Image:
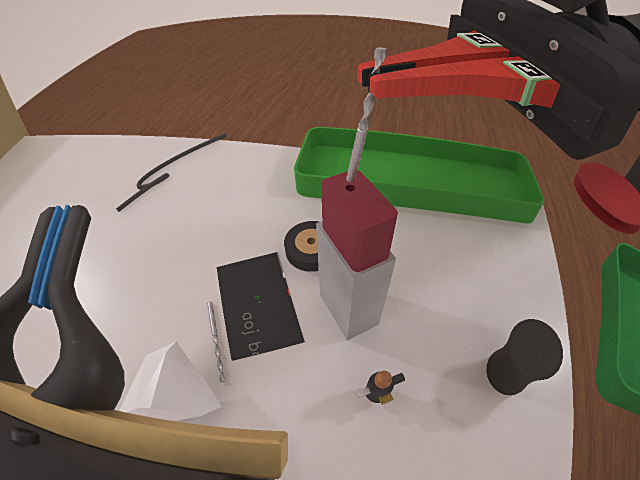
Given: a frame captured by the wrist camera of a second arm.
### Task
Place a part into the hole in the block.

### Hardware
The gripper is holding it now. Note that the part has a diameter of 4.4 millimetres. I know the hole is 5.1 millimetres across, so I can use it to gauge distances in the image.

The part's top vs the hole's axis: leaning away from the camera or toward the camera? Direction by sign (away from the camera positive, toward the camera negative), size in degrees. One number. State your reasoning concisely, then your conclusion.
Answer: Leading end at (350, 179)
50 mm back along its center line: (372, 86)
If it were straight, that would be at (353, 82)
The difference has a component of 2.4 px toward the camera
At about 1.0 px/mm, that's 2.4 / 1.0 = 2.4 mm
Its top leans asin(2.4 / 50) = 3° that way, so its leading end points away from the camera
Answer: -3
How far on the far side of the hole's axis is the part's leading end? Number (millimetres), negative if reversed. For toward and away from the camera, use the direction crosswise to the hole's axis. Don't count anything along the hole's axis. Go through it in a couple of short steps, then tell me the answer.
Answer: Leading end at (350, 179), hole at (350, 187)
Gap along the axis ≈ 7.8 mm
Pushed straight in, it lands at (349, 192)
Its miss has a component of 4.1 px toward the camera
Scale that way ≈ 1.33 px/mm
Offset = 4.1 / 1.33 = 3.1 mm
Answer: -3.1
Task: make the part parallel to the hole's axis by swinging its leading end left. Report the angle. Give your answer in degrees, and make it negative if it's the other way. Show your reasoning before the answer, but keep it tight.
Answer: Leading end at (350, 179)
50 mm back along its center line: (372, 86)
If it were straight, that would be at (353, 82)
The difference has a component of 18.9 px right
At about 2.6 px/mm, that's 18.9 / 2.6 = 7.3 mm
Its top leans asin(7.3 / 50) = 8° that way, so its leading end points left
Answer: -8
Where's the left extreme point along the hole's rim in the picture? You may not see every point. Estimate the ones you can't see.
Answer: (345, 187)
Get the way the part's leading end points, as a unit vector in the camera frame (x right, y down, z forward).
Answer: [-0.10, 0.60, 0.80]
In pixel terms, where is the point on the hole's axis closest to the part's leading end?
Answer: (351, 175)
